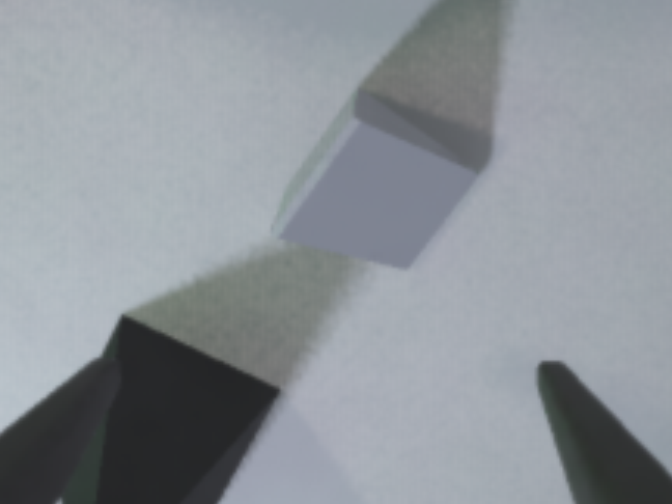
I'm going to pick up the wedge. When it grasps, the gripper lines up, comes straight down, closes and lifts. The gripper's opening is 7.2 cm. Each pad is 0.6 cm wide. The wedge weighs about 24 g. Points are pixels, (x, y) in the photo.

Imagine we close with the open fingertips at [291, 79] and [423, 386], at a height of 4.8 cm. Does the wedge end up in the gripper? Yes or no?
No
